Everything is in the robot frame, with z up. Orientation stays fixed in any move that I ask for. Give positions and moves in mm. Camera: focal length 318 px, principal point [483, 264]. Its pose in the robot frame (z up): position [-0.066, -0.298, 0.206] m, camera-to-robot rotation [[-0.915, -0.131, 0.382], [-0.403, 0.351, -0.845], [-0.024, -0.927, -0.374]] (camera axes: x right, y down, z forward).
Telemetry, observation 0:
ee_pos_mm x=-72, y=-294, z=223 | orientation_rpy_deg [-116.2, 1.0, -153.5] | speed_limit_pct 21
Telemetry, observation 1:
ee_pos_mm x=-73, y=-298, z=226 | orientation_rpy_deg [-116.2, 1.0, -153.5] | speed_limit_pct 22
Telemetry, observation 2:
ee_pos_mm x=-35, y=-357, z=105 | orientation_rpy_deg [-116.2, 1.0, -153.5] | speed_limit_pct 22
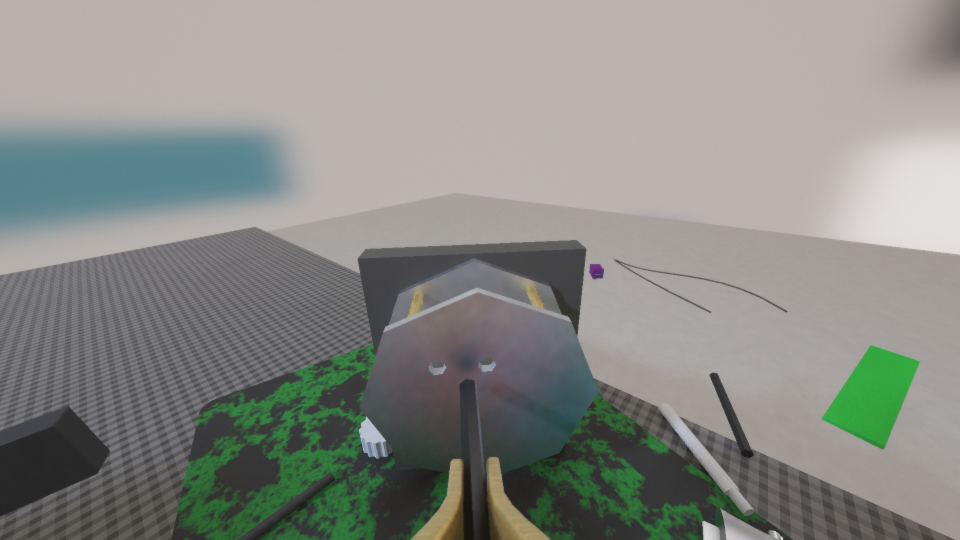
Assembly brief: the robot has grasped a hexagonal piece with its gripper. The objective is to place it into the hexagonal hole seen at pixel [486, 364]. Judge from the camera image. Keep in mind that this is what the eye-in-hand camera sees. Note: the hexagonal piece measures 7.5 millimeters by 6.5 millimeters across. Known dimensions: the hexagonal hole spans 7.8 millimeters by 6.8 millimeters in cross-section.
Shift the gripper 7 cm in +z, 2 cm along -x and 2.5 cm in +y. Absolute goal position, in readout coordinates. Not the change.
x=-55, y=-332, z=175
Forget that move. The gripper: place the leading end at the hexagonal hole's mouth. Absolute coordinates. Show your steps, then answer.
Now at x=-35, y=-357, z=105
Move by x=-4, y=-10, z=4
x: -35 - 4 = -39
y: -357 - 10 = -367
z: 105 + 4 = 109
Final answer: x=-39, y=-367, z=109
